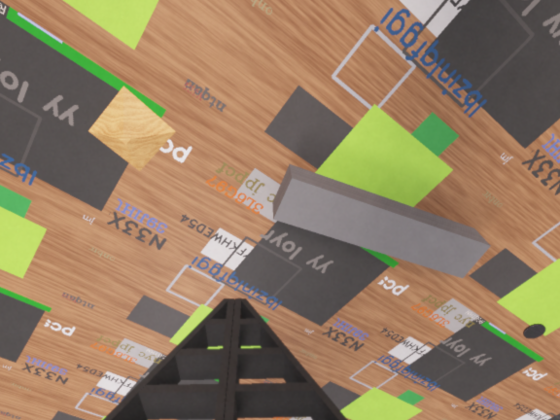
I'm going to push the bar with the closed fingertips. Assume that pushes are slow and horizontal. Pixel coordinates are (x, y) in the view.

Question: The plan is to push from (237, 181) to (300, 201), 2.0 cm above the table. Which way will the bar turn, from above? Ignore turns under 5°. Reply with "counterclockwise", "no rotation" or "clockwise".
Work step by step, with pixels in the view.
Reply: In the view, it goes mostly right.
The center of mass is at (380, 224). Projected to the push's height, it's at (383, 228).
The push's line passes through the center of mass.
Pushing right, through the center of mass, slides it with almost no turn.
Answer: no rotation
